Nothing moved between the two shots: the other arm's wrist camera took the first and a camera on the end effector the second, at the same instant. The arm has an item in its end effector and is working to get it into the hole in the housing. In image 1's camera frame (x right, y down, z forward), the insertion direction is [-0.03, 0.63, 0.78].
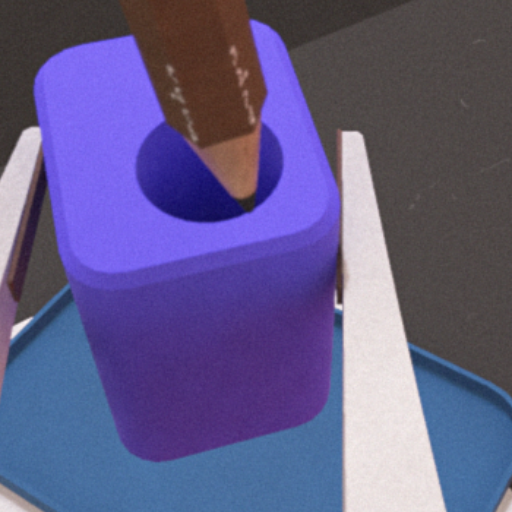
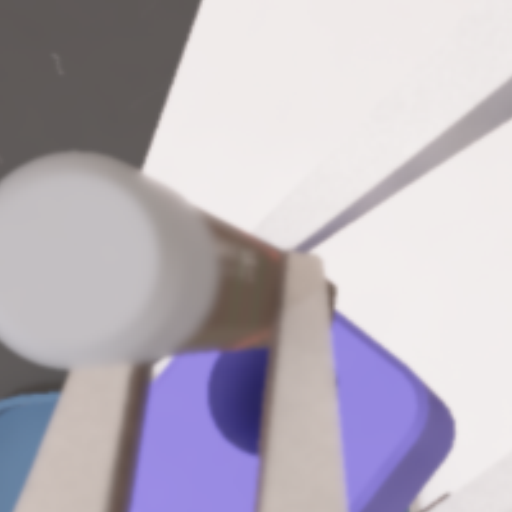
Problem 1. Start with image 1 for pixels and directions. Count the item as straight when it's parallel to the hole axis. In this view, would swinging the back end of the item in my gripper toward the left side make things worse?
Yes

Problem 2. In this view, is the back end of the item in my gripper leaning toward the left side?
Yes

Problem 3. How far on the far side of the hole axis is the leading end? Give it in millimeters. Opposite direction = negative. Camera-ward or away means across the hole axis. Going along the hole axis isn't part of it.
-11.3

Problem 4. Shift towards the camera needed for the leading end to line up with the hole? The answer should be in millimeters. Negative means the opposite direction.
-11.3

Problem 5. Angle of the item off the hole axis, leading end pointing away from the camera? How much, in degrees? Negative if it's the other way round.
-1.3

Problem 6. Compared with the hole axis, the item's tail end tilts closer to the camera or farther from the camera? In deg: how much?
1.3° farther
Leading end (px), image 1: [249, 209]
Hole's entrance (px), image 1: [209, 162]
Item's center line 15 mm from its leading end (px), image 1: [220, 117]
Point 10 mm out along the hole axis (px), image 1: [203, 105]
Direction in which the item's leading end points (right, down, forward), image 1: [0.12, 0.63, 0.77]
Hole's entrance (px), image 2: [272, 391]
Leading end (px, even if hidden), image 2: [309, 304]
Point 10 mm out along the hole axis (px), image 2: [258, 384]
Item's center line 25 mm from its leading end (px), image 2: [293, 301]
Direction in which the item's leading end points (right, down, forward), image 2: [0.00, 0.04, 1.00]
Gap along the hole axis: 5.6 mm
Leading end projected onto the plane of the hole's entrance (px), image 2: [316, 310]
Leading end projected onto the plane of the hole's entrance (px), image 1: [251, 239]

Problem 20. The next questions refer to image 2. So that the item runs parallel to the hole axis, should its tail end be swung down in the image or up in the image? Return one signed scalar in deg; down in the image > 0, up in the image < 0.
-7.1

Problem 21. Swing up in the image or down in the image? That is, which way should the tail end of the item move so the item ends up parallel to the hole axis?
Up
